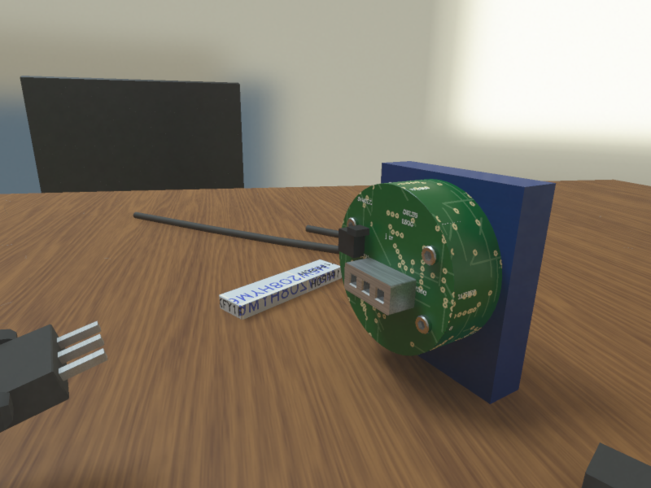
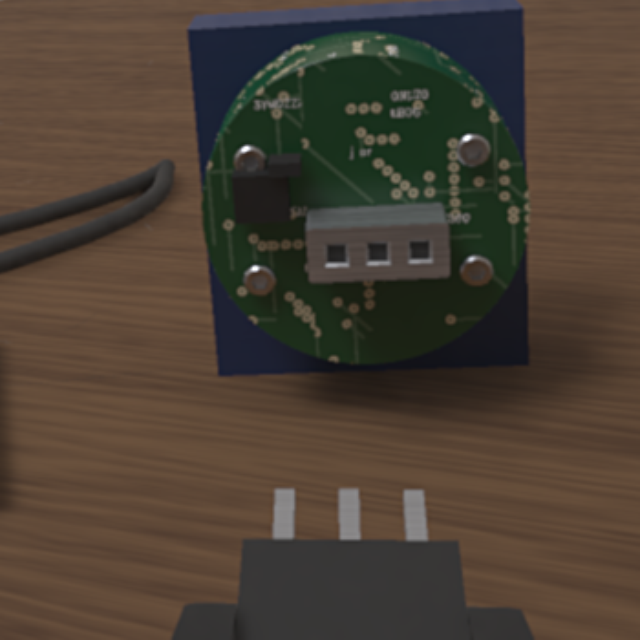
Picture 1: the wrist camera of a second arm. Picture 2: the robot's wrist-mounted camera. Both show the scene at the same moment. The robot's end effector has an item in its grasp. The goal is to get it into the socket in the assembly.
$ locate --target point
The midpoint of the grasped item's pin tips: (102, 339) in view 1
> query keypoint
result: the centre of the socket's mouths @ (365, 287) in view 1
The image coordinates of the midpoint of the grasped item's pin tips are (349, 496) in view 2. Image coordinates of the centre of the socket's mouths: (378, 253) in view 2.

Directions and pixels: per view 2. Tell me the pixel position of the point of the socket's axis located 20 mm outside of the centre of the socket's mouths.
(381, 294)
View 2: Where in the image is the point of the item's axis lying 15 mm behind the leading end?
(350, 594)
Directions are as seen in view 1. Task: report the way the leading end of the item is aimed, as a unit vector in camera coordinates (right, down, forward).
[0.83, -0.38, 0.41]
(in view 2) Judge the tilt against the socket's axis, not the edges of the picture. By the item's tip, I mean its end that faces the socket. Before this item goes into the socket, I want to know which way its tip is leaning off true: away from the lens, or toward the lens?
Toward the lens
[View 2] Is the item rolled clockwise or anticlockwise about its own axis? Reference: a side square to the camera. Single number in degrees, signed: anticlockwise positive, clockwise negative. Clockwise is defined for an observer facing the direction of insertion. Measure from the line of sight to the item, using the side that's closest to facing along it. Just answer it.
0
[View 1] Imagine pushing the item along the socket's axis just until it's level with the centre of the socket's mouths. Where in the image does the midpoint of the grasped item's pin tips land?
(355, 280)
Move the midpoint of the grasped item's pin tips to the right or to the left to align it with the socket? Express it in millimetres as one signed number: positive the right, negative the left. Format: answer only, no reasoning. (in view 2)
6.3
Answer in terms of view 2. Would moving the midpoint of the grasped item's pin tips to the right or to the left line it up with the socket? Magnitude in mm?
Right, 6.3 mm
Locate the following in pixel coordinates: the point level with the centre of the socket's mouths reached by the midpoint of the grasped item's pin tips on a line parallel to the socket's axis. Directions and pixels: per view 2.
(344, 252)
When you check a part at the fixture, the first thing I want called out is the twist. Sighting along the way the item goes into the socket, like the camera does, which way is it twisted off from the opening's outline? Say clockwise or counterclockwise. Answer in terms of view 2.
clockwise
